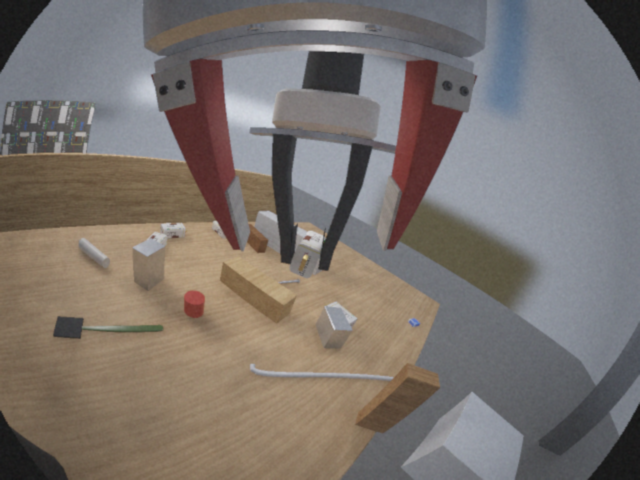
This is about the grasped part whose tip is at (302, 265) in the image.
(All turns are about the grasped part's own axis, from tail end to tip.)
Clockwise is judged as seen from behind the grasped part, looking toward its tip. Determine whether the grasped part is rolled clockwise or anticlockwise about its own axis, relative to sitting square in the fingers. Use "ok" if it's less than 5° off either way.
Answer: Anticlockwise
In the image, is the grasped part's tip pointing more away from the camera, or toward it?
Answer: Toward
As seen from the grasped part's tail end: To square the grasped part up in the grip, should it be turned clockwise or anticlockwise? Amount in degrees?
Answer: 14° clockwise
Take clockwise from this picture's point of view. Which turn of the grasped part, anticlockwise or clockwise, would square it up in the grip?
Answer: Anticlockwise
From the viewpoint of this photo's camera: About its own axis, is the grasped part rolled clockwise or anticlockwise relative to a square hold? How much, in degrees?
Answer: 14° clockwise
